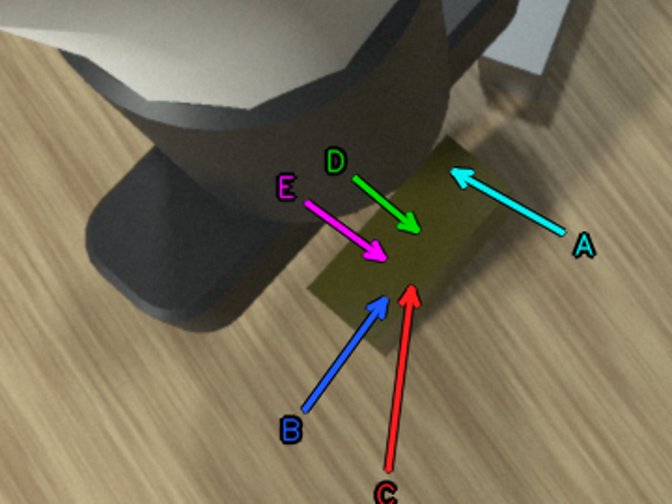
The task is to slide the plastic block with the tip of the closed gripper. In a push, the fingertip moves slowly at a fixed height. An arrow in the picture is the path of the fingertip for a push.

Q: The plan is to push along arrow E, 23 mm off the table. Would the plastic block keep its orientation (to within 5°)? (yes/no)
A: no

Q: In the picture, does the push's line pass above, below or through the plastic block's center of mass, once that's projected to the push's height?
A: Below it

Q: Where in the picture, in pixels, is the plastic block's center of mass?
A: (415, 249)

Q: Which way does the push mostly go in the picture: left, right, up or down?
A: right
